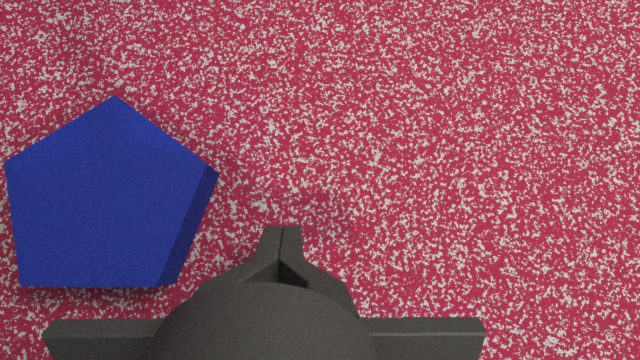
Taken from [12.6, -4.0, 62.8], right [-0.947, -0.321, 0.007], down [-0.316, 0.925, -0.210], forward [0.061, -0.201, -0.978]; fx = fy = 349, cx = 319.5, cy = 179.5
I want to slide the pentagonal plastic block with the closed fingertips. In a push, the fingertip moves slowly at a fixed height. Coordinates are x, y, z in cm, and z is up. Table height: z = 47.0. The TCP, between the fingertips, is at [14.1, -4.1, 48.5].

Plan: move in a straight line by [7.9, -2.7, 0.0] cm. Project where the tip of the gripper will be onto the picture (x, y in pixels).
[133, 119]

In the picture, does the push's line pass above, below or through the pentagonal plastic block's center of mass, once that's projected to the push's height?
Above it

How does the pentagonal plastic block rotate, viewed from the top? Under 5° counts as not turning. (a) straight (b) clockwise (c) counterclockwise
c

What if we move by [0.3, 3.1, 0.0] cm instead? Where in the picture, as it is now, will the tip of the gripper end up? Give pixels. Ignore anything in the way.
[249, 315]
